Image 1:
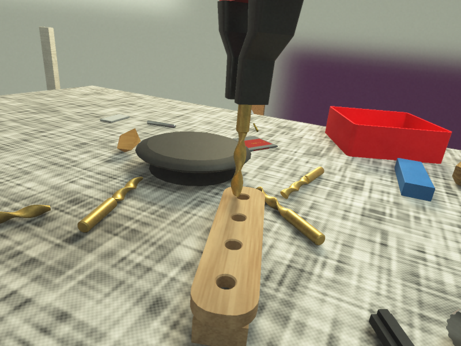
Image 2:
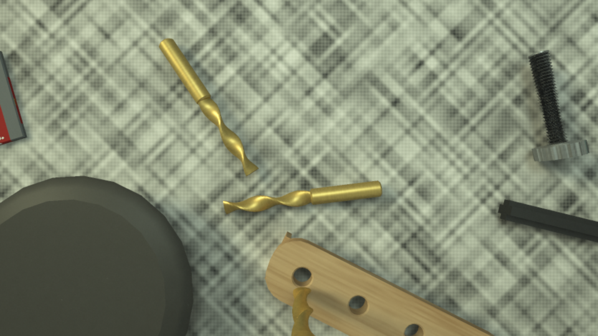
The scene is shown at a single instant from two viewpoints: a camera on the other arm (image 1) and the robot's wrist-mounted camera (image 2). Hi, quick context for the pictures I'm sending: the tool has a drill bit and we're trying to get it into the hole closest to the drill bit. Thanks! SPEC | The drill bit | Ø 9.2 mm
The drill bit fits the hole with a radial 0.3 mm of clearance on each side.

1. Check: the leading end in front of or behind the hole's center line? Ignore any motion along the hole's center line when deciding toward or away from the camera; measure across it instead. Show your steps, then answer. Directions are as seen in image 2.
Image 2: leading end at (302,291), hole at (302,277)
Image 1: leading end at (235,194), hole at (242,196)
Let g be the gap along the axis, d the offset away from image 2's camera, and s the offset to the right in image 2
s ≈ -0.2 mm
In image 2 it looks 6.5 mm out along the axis: 0.32 g + 0.95 d = 6.5
In image 1 it looks 1.3 mm out along the axis: 0.9 g - 0.19 d - 0.4 s = 1.3
Solving: g = 2.6 mm, d = 6.0 mm
=> behind
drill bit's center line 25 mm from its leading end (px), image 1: (239,163)
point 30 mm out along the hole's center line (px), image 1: (246,159)
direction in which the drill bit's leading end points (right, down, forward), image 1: [-0.09, 0.92, 0.39]
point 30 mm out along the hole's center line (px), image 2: (302,301)
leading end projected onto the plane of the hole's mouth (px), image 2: (302,289)
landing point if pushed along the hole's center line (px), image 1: (235,197)
